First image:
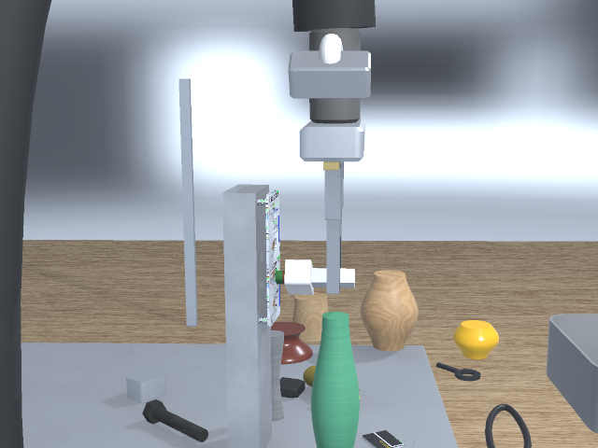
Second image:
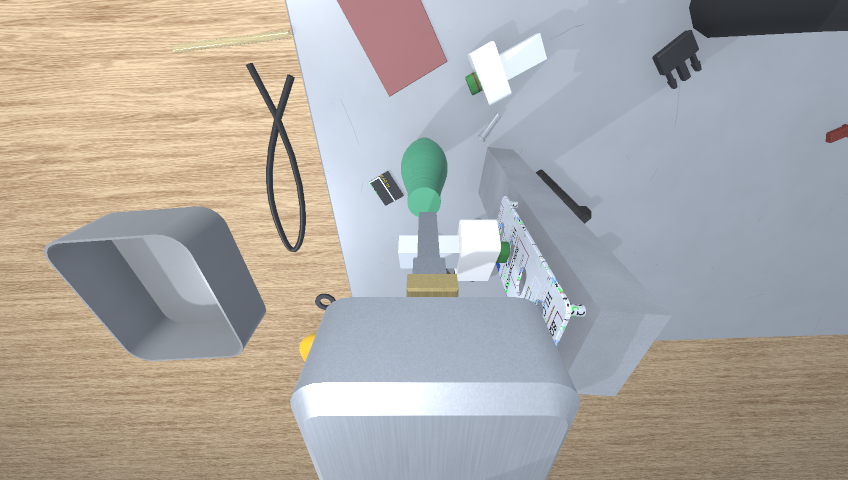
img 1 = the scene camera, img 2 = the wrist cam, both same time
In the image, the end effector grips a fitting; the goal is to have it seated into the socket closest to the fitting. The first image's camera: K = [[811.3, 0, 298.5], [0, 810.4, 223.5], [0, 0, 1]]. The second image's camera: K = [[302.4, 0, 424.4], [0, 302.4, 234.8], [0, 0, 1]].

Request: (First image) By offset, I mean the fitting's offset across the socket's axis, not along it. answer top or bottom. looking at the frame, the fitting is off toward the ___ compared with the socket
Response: bottom
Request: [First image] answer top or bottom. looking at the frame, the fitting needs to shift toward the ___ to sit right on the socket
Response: top
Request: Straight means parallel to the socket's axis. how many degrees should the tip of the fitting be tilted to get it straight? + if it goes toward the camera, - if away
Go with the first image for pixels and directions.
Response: -5°
